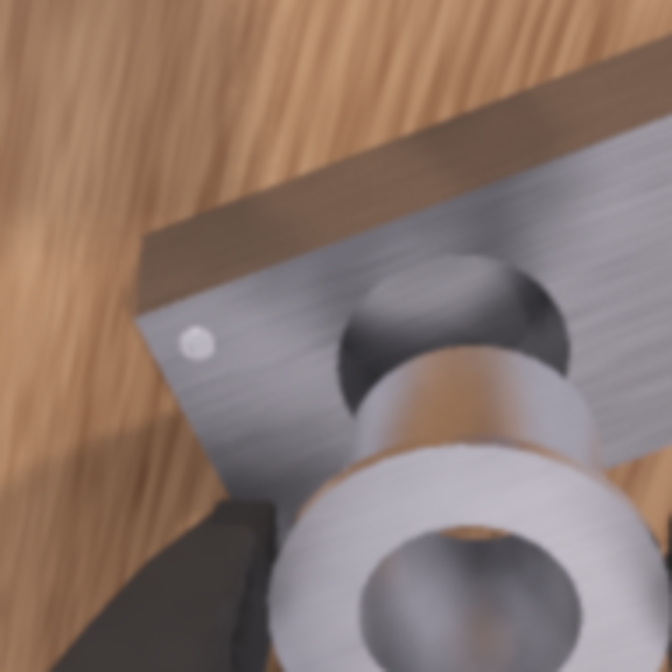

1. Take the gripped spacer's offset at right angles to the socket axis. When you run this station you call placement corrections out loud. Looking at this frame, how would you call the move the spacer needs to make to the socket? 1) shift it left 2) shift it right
2
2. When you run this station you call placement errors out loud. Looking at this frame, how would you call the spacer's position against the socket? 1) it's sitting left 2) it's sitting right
1
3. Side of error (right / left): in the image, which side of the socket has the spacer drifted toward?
Left
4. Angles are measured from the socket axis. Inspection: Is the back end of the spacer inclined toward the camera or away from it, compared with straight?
The back end is inclined 3° toward the camera.
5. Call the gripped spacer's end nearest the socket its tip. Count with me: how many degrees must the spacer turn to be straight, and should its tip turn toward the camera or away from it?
3 degrees, toward the camera.
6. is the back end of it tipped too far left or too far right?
left
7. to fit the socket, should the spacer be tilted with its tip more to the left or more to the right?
left
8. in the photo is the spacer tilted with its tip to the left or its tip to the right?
right
